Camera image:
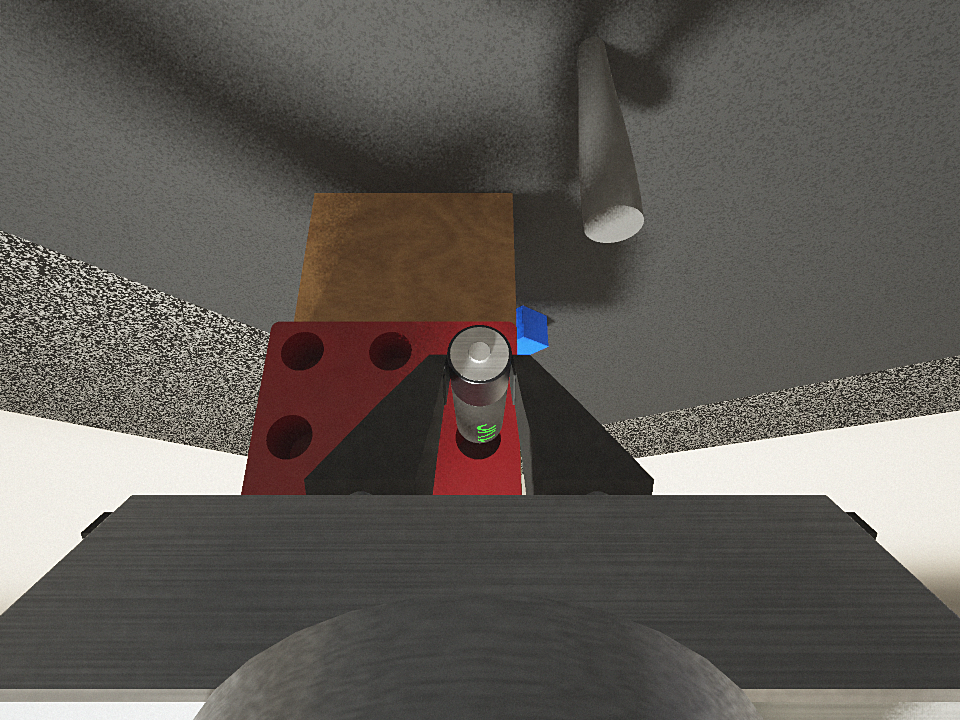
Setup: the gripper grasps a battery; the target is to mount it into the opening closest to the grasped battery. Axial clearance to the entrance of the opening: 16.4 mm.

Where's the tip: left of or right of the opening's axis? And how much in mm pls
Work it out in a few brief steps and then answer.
Tip at (479, 420), opening at (478, 436)
Gap along the axis ≈ 16.4 mm
Pushed straight in, it lands at (479, 432)
Its miss has a component of 1.4 px right
Scale that way ≈ 2.36 px/mm
Offset = 1.4 / 2.36 = 0.6 mm
So: right, 0.6 mm
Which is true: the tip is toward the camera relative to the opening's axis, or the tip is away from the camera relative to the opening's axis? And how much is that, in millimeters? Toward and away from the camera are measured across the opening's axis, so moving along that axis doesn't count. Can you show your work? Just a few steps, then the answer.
Tip at (479, 420), opening at (478, 436)
Gap along the axis ≈ 16.4 mm
Pushed straight in, it lands at (479, 432)
Its miss has a component of 4.7 px away from the camera
Scale that way ≈ 2.3 px/mm
Offset = 4.7 / 2.3 = 2.0 mm
So: away, 2.0 mm
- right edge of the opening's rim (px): (501, 436)
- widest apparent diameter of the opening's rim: 46 px
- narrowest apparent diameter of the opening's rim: 44 px
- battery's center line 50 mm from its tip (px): (479, 373)
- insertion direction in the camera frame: [0.00, 0.40, 0.92]
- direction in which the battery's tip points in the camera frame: [0.00, 0.40, 0.92]
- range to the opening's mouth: 22.1 cm
